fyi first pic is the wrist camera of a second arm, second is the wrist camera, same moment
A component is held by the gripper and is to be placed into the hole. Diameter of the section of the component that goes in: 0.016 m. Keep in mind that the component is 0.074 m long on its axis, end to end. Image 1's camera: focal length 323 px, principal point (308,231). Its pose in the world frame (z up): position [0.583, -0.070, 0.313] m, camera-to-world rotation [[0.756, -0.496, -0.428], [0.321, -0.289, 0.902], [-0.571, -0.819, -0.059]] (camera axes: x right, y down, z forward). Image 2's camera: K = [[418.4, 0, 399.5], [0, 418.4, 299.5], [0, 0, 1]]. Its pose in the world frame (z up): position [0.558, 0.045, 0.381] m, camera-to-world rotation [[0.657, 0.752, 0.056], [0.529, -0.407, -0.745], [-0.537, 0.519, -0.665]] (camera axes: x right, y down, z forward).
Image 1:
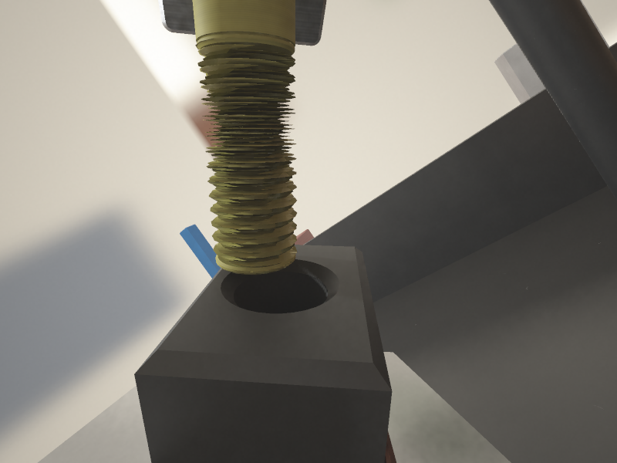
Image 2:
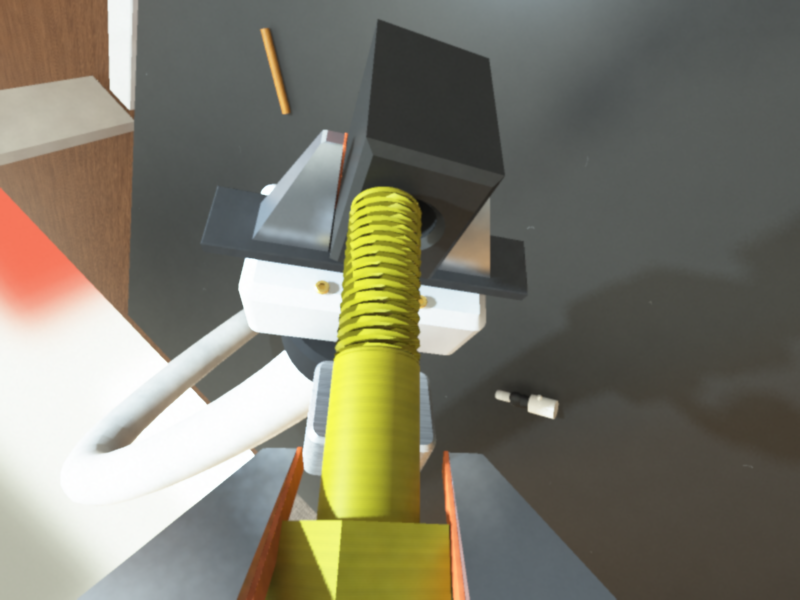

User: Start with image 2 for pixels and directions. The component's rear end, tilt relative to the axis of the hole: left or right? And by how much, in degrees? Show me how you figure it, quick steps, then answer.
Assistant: Tip at (385,210)
50 mm back along its center line: (372,442)
If it were straight, that would be at (372,442)
The difference has a component of 0.0 px left
At about 6.09 px/mm, that's 0.0 / 6.09 = 0.0 mm
Its rear end leans asin(0.0 / 50) = 0° that way
=> 0°

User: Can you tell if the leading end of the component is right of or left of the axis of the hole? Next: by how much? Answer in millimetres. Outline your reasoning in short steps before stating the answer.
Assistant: Tip at (385,210), hole at (402,227)
Gap along the axis ≈ 1.6 mm
Pushed straight in, it lands at (386,205)
Its miss has a component of 16.9 px left
Scale that way ≈ 4.29 px/mm
Offset = 16.9 / 4.29 = 3.9 mm
=> 3.9 mm left

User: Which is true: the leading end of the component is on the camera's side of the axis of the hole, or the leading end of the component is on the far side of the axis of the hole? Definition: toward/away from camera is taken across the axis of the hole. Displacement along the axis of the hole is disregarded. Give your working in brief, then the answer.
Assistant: Image 2: tip at (385,210), hole at (402,227)
Image 1: tip at (256,258), hole at (281,281)
Let g be the gap along the axis, d the offset away from image 2's camera, and s the offset to the right in image 2
s ≈ -3.9 mm
In image 2 it looks -3.6 mm out along the axis: 0.77 g + 0.63 d + 0.02 s = -3.6
In image 1 it looks 4.6 mm out along the axis: 0.89 g - 0.45 d + 0.05 s = 4.6
Solving: g = 1.6 mm, d = -7.5 mm
=> Camera's side
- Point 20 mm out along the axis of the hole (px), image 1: (278,167)
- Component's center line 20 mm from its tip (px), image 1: (251,153)
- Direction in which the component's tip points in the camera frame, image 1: [-0.01, 0.95, 0.31]
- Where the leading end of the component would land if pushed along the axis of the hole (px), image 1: (256,265)
